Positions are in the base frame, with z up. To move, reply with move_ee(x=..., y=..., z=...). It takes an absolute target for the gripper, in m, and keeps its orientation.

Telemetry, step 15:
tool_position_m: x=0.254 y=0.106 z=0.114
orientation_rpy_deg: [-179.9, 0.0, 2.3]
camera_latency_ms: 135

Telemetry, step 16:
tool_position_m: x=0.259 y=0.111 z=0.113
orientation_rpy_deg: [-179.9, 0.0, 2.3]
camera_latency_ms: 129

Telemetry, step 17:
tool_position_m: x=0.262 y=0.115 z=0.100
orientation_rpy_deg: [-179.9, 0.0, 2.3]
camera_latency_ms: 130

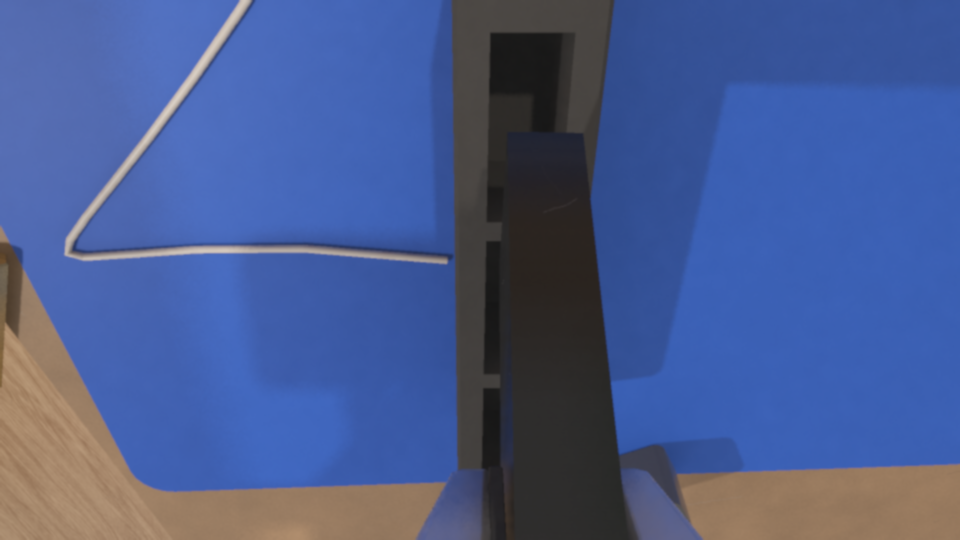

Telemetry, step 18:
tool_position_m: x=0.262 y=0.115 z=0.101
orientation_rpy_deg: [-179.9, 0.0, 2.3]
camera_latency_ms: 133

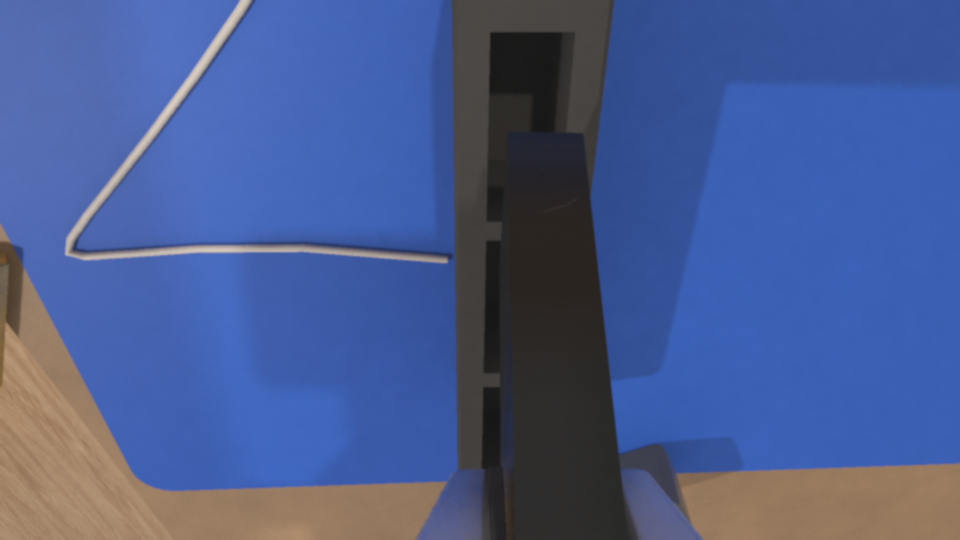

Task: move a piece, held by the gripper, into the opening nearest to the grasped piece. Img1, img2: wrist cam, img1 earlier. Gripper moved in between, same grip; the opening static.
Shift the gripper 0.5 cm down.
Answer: move_ee(x=0.262, y=0.115, z=0.096)
